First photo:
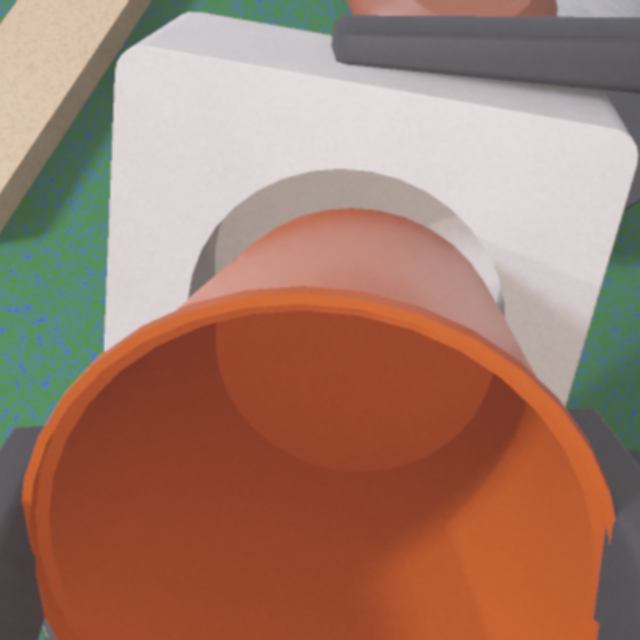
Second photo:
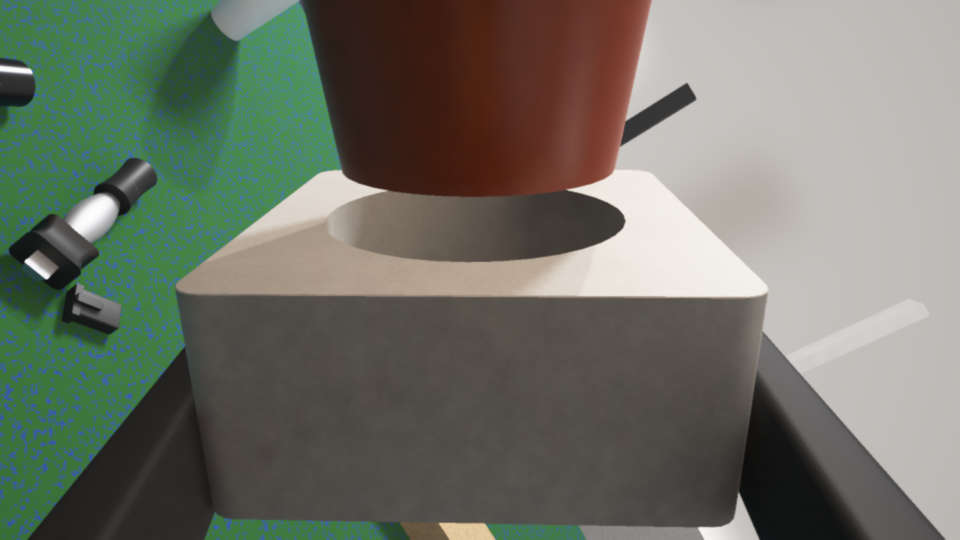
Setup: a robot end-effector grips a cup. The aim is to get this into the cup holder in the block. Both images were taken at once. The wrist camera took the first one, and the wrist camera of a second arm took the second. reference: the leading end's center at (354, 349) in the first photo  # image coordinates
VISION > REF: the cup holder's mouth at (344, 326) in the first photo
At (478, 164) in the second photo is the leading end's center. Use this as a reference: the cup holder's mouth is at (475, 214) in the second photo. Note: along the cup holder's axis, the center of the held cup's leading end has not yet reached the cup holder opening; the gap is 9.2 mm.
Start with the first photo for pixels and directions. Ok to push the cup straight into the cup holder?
Yes. It's lined up and straight, so slide it straight in.
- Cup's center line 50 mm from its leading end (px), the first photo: (320, 538)
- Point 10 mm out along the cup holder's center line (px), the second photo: (474, 157)
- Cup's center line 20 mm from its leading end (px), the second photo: (477, 38)
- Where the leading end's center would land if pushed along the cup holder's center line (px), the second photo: (478, 217)
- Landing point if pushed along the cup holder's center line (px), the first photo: (359, 325)
